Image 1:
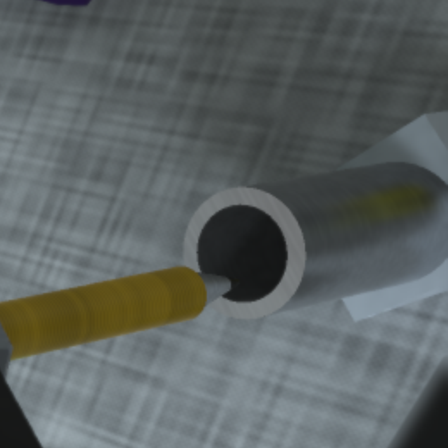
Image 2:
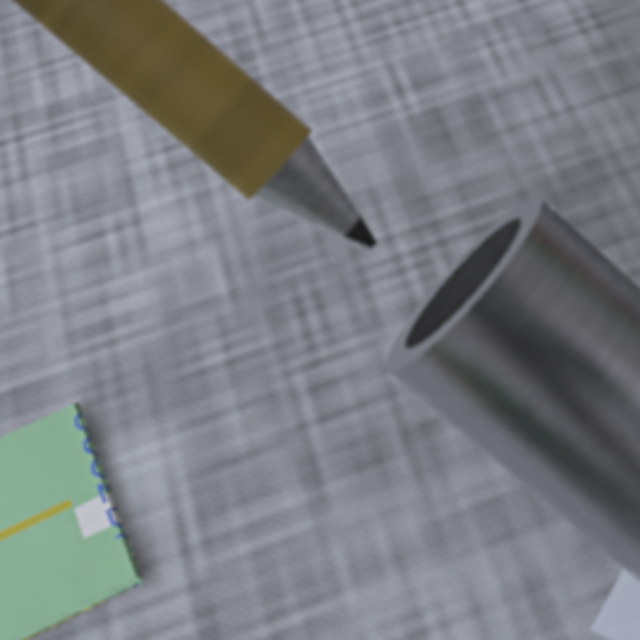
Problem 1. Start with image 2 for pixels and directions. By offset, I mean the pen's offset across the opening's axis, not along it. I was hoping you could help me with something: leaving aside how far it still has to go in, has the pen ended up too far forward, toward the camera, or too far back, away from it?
forward
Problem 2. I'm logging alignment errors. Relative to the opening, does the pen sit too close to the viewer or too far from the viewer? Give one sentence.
It sits too close to the viewer.
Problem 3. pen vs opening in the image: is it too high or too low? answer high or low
low
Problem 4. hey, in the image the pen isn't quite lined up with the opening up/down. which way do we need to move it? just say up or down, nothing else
up
